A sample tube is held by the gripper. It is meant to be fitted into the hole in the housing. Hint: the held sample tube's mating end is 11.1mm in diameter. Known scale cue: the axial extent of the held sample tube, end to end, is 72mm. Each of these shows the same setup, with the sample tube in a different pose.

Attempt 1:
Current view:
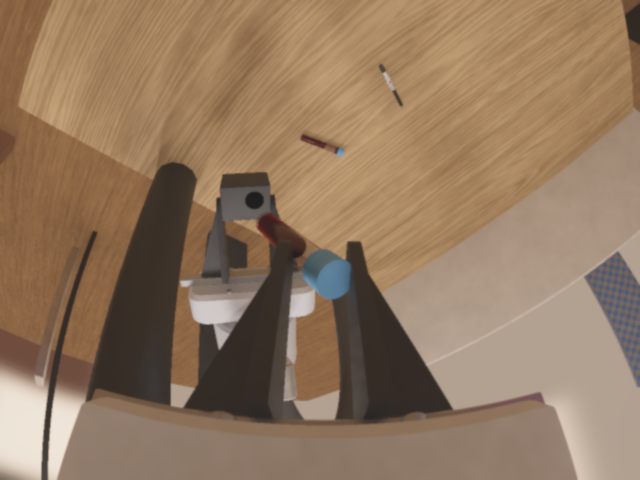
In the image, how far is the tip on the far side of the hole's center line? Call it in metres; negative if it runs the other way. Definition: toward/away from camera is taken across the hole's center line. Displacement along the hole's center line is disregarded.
-0.0074
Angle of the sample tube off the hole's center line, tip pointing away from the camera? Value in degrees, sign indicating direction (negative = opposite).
9
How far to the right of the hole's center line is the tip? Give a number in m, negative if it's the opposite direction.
0.0047
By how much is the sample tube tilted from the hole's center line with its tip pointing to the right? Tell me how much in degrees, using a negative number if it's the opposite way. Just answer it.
-14
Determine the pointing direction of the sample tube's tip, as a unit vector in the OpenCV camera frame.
[-0.45, -0.29, 0.84]

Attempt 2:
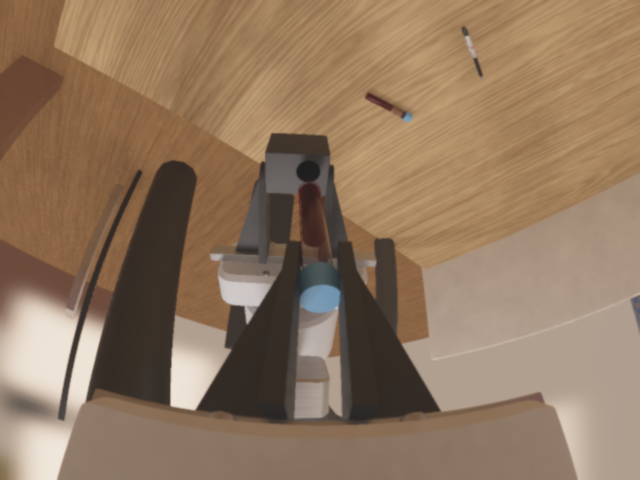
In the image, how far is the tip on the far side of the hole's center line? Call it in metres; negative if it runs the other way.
0.0039
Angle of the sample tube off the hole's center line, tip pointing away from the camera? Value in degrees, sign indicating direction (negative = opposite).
0
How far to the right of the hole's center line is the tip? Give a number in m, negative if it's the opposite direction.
0.0003
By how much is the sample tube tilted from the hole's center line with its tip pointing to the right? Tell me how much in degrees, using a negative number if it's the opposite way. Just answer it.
-2
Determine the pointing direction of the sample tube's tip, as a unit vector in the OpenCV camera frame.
[-0.08, -0.61, 0.79]
